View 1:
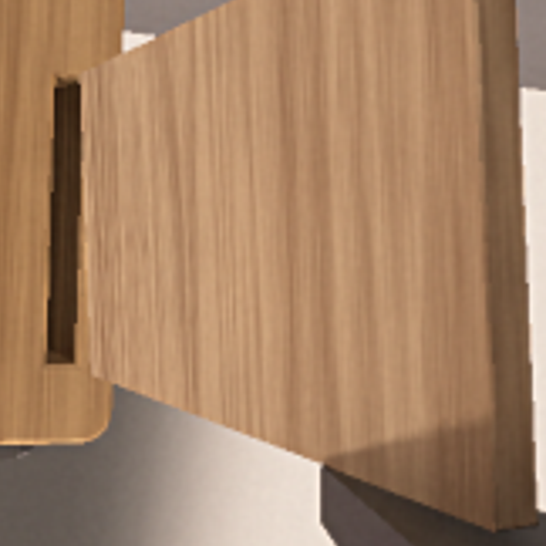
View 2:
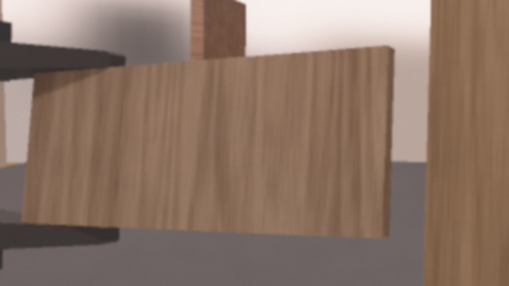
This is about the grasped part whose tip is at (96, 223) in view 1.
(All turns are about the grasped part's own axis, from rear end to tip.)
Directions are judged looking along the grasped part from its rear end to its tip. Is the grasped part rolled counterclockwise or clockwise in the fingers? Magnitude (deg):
counterclockwise, 3.5°
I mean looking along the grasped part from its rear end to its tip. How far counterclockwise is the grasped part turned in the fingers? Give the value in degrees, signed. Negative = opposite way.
3.5
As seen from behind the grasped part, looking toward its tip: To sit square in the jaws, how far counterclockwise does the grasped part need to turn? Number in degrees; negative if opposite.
-3.5
